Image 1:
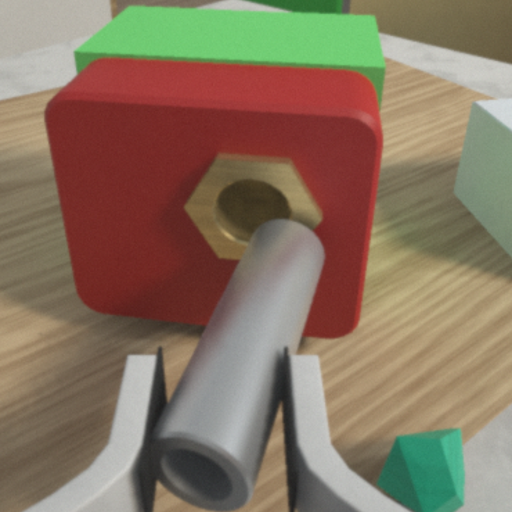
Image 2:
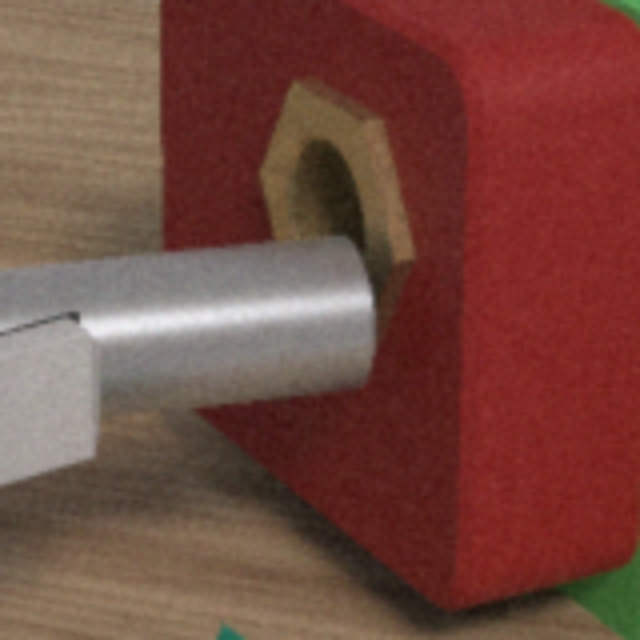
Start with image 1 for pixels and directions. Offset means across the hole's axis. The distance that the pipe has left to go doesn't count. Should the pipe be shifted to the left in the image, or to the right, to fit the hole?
It should be shifted to the left.
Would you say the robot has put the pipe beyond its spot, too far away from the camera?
Yes
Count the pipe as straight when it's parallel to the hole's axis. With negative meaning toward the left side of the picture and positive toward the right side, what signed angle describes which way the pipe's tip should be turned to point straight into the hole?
-10°
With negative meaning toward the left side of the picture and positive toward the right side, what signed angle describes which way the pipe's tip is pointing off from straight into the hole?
+10°
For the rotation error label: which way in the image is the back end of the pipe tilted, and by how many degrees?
Left, 10°
